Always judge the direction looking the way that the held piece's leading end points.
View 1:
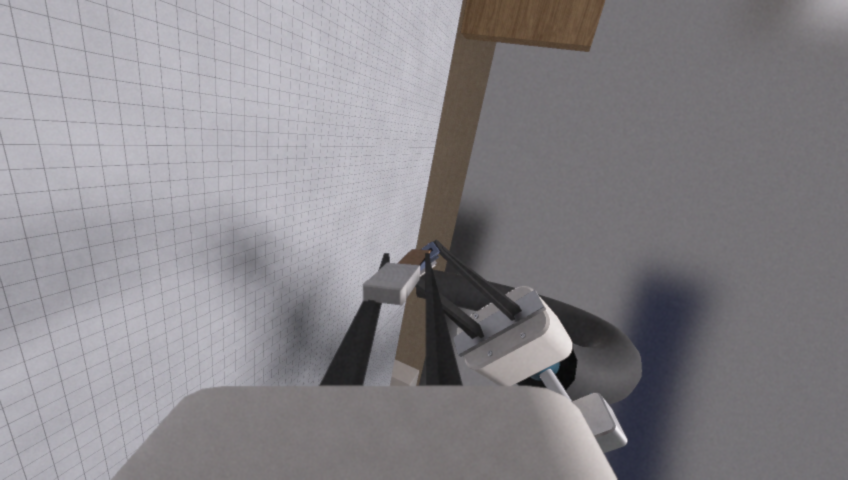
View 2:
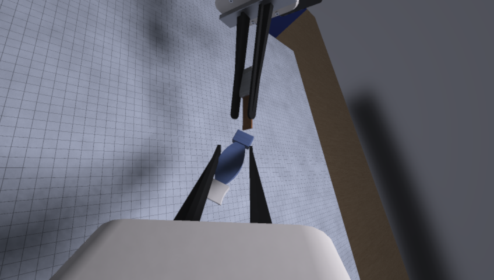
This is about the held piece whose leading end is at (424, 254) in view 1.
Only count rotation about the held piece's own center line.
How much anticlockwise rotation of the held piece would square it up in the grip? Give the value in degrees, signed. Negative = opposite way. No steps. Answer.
3
